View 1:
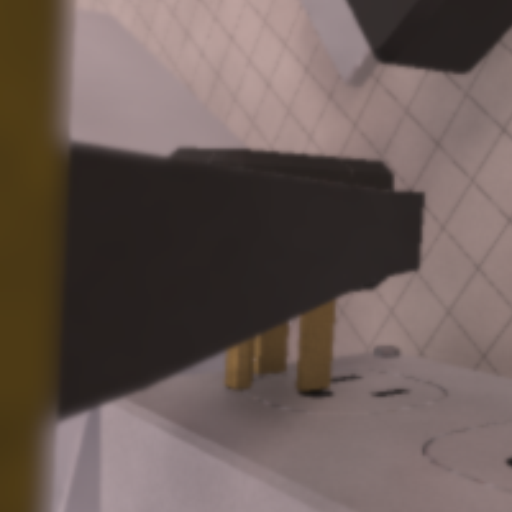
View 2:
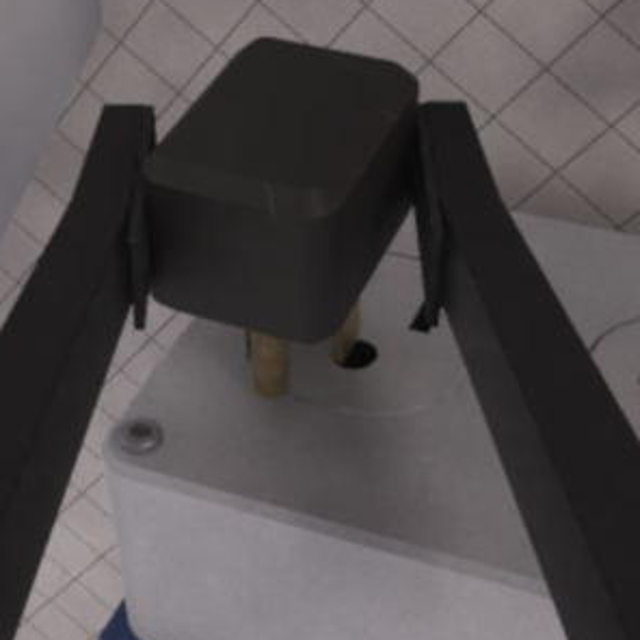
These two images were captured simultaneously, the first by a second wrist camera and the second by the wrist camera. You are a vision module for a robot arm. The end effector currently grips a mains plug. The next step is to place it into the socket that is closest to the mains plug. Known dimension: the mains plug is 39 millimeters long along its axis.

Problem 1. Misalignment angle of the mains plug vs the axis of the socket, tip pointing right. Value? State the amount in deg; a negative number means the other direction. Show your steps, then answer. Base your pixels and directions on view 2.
Tip at [287, 361]
30 mm back along its center line: [286, 173]
If it were straight, that would be at [273, 174]
The difference has a component of 12.7 px right
At about 8.15 px/mm, that's 12.7 / 8.15 = 1.6 mm
Its tail end leans asin(1.6 / 30) = 3° that way, so its tip points left
So: -3

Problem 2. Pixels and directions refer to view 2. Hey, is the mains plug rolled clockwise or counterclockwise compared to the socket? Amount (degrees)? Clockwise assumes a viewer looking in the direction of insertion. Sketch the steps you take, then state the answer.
Across its tip, its midline runs from [238, 348] to [337, 374]
Matched to the socket, that would run from [239, 347] to [337, 375]
So it's rolled about 1° counterclockwise
So: 1 degree counterclockwise

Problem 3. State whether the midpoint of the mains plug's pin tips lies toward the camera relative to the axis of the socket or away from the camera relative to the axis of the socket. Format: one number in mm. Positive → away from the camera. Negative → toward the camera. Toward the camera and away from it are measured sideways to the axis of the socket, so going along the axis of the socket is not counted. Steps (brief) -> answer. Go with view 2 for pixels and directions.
View 2: tip at [287, 361], socket at [370, 327]
View 1: tip at [266, 384], socket at [343, 389]
Let g be the gap along the axis, d the offset away from view 2's camera, and s the offset to the right in view 2
s ≈ -11.4 mm
In view 2 it looks -4.1 mm out along the axis: 0.77 g + 0.64 d + 0.02 s = -4.1
In view 1 it looks 0.4 mm out along the axis: 0.97 g + 0.2 d - 0.1 s = 0.4
Solving: g = 0.6 mm, d = -6.8 mm
So: -6.8

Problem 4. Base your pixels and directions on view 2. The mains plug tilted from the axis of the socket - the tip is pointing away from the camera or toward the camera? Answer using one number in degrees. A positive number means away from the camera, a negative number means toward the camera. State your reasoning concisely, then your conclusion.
Tip at [287, 361]
30 mm back along its center line: [286, 173]
If it were straight, that would be at [273, 174]
The difference has a component of 1.1 px away from the camera
At about 4.66 px/mm, that's 1.1 / 4.66 = 0.2 mm
Its tail end leans asin(0.2 / 30) = 0° that way
So: 0

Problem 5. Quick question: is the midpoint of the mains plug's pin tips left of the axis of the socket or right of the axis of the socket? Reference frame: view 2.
left

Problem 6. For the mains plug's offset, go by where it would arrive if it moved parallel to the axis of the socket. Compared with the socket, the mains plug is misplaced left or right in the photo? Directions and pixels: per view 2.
Left

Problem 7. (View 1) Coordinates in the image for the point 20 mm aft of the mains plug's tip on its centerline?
[273, 268]

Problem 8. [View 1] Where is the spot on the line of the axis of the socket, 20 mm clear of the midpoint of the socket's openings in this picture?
[345, 273]

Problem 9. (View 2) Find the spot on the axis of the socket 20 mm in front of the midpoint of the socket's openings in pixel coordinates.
[365, 207]

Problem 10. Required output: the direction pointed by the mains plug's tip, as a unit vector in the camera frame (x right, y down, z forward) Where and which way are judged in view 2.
[0.01, 0.84, 0.54]

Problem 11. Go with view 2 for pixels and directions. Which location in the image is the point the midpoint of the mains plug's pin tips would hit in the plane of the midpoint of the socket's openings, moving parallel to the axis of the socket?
[288, 364]

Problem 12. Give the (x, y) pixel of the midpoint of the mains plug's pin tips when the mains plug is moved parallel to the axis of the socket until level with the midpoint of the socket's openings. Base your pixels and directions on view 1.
[266, 388]
